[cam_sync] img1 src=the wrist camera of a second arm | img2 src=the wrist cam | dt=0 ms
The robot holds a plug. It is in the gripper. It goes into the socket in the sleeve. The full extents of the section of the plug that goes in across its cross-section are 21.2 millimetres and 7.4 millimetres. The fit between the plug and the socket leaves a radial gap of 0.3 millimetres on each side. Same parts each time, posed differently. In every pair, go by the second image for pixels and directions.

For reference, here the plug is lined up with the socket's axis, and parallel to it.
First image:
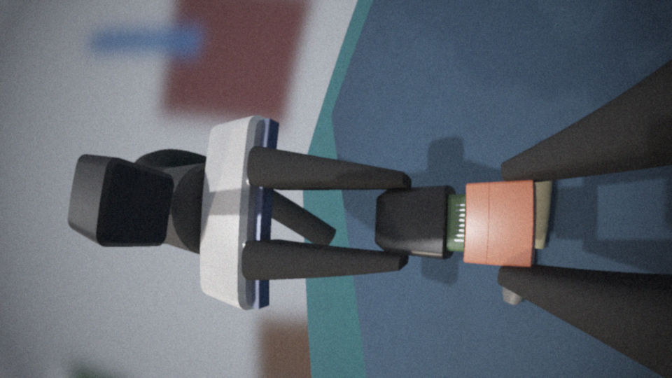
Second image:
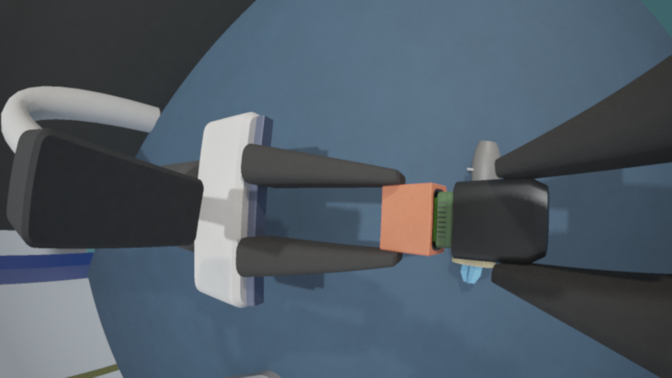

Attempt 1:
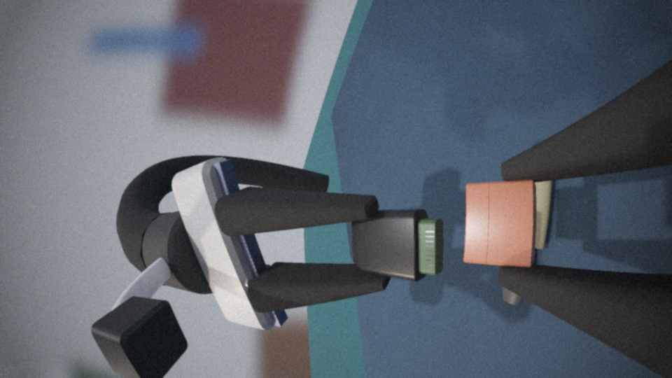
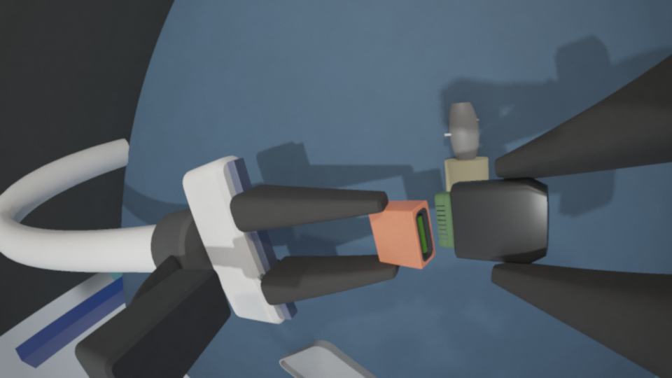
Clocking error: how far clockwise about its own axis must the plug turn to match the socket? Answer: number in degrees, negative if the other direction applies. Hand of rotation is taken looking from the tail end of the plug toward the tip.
-7
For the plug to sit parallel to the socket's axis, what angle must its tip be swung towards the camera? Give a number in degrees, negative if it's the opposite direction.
0
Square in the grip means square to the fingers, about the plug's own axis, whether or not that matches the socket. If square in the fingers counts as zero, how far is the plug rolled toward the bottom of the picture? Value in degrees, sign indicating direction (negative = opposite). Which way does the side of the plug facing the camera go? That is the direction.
16
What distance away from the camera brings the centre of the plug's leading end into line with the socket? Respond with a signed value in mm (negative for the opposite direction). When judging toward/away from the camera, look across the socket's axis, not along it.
7
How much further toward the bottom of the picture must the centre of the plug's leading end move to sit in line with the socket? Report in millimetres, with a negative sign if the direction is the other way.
7
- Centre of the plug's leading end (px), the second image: [441, 219]
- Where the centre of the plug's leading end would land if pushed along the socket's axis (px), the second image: [417, 218]

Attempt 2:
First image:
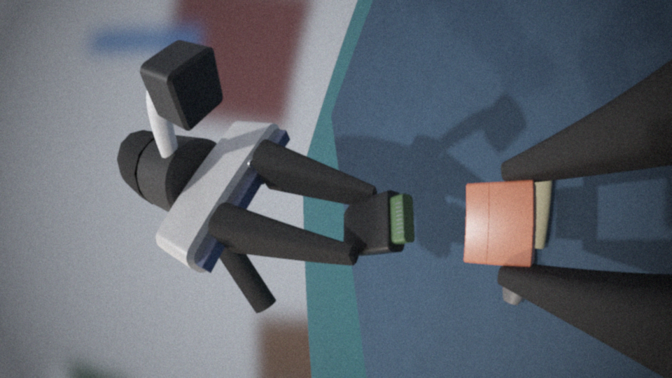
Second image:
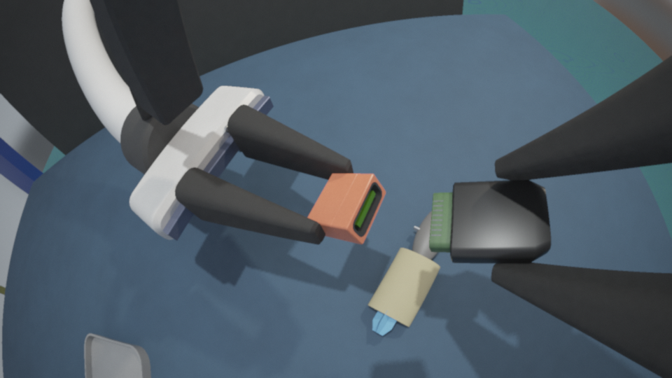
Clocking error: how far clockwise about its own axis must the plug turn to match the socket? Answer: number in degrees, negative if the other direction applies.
7
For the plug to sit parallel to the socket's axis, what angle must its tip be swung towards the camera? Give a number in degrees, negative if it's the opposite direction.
-12
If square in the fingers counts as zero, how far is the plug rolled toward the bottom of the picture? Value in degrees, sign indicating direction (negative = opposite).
-24
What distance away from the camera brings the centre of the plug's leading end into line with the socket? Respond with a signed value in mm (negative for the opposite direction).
0
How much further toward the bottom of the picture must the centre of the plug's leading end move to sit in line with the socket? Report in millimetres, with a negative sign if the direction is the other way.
-2
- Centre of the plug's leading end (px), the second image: [432, 221]
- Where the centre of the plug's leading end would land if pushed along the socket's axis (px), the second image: [368, 214]

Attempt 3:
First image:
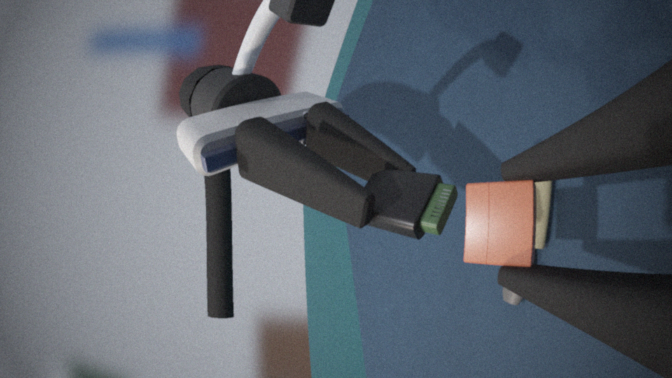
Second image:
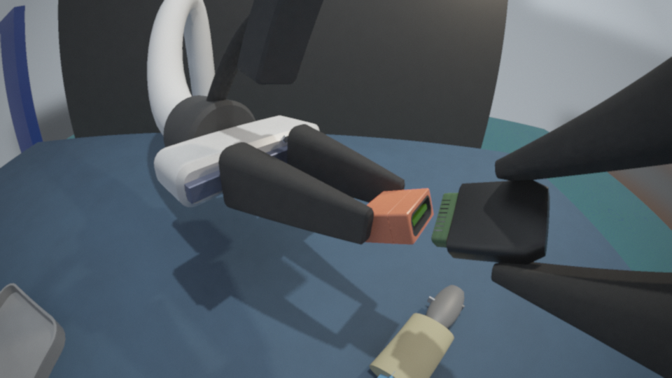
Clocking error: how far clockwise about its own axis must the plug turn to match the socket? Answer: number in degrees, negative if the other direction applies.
35
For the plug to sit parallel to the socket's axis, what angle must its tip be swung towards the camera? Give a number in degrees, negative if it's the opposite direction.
10
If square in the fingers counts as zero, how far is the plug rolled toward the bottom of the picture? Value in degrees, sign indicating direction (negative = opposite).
-28
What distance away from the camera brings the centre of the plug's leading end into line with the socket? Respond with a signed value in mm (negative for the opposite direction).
4
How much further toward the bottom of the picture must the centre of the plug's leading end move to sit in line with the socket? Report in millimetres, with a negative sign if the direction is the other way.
-2
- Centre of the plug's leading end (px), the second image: [441, 219]
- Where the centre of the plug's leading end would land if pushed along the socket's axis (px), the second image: [418, 219]
